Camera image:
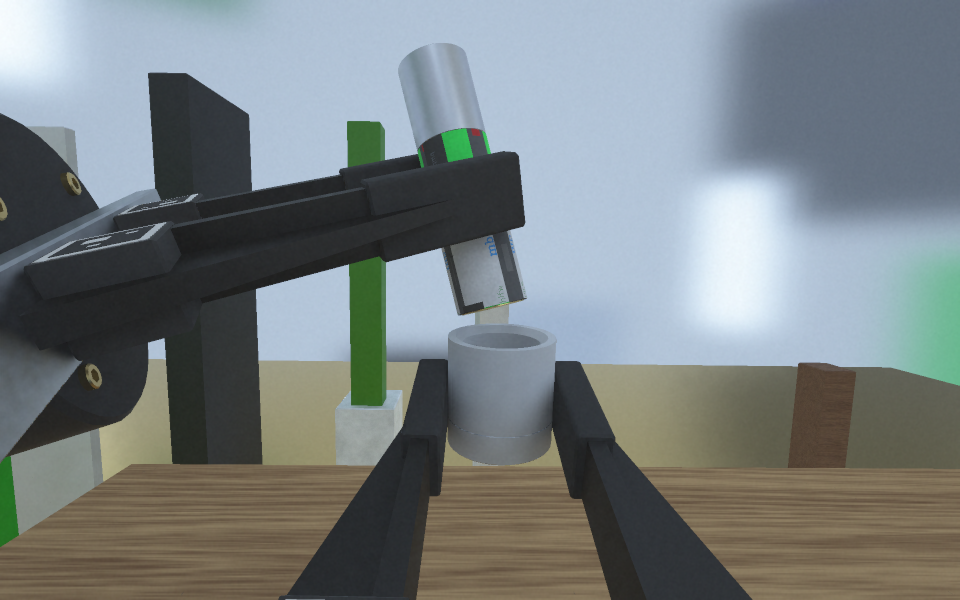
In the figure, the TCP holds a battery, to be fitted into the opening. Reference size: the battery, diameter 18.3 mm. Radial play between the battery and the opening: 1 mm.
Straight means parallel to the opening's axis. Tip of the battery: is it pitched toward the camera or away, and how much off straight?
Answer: Toward, 11.9°
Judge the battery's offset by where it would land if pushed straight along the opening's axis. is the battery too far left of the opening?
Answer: yes
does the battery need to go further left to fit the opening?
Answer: no
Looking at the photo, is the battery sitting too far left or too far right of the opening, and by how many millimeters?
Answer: Too far left, 2.5 mm
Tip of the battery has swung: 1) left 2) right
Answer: 2
